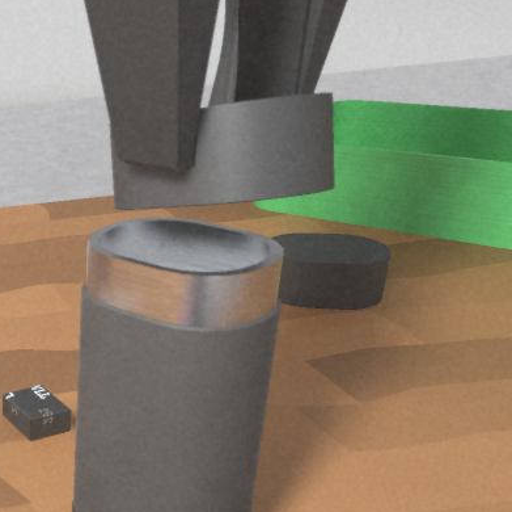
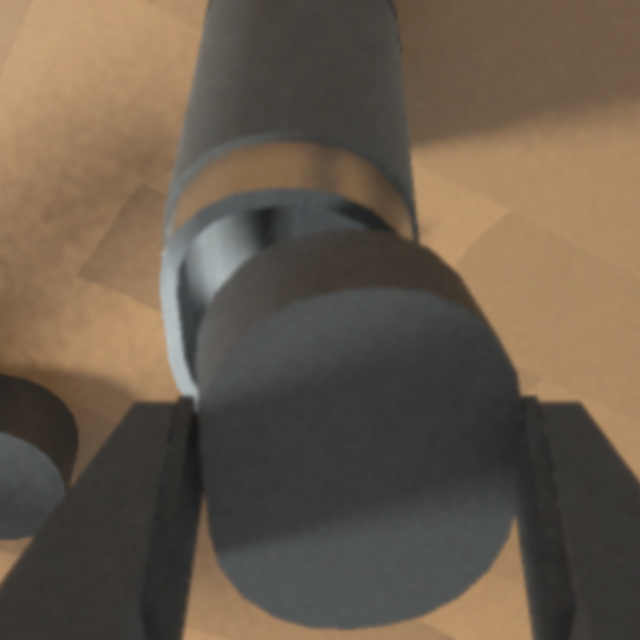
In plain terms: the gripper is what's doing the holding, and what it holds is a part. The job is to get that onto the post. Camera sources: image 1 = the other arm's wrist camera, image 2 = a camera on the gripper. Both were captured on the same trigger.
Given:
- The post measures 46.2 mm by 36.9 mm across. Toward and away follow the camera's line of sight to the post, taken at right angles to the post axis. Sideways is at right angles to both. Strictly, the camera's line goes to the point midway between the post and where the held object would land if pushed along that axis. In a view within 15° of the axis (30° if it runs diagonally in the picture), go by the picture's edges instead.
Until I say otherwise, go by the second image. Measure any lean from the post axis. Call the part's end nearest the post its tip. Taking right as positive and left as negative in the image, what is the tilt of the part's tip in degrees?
-7°

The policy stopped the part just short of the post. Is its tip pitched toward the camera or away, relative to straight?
Its tip is pitched away from the camera.

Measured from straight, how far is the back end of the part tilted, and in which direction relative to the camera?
14°, toward the camera

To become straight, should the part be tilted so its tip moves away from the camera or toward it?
It should be tilted so its tip moves toward the camera.

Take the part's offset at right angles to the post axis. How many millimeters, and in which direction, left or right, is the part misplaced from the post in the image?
7.7 mm, right

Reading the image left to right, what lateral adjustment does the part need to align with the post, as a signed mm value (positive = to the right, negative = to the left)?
-7.7 mm

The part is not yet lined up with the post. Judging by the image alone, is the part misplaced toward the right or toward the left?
Toward the right

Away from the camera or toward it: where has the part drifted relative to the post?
Away from it

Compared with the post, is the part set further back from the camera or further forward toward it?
Further back
